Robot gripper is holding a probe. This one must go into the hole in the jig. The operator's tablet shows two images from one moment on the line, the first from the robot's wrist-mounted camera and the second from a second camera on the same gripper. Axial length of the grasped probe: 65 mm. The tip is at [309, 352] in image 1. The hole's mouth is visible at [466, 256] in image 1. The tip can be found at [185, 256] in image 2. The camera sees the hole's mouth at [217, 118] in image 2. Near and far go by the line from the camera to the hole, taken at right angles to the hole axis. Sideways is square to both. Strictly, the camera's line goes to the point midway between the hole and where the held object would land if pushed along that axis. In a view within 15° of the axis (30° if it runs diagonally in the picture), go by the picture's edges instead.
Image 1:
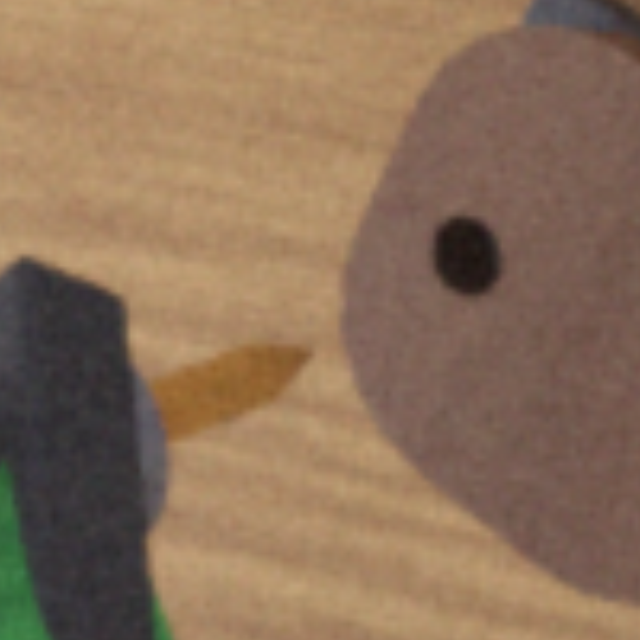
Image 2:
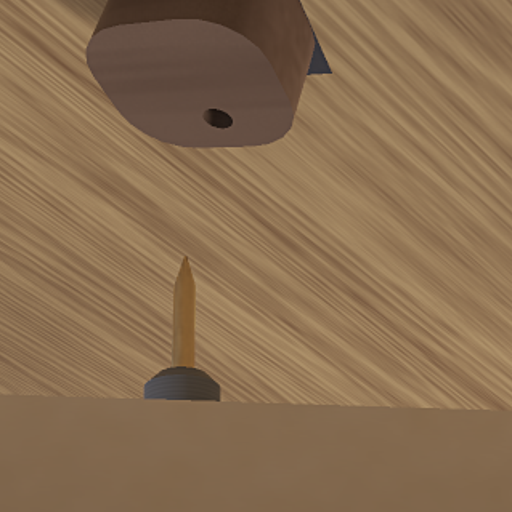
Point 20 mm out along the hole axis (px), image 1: [372, 271]
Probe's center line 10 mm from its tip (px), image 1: [217, 389]
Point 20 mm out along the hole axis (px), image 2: [186, 209]
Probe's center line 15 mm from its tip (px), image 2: [183, 343]
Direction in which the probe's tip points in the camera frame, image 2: [0.03, -0.85, 0.53]
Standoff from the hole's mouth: 30.4 mm
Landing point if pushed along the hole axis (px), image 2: [233, 112]
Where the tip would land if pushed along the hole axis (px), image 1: [463, 317]
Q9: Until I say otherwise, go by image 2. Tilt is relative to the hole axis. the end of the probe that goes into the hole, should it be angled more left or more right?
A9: right
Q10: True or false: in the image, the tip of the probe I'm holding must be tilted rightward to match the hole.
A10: True
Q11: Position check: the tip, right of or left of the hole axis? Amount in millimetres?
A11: 2.4 mm right
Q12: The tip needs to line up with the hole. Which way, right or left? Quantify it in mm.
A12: 2.4 mm left
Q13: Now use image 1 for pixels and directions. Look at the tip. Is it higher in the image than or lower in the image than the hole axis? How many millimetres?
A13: 4.0 mm lower
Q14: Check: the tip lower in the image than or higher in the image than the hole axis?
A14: Lower
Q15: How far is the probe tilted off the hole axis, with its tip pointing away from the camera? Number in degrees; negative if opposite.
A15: -14
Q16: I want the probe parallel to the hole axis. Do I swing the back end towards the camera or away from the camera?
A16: Towards
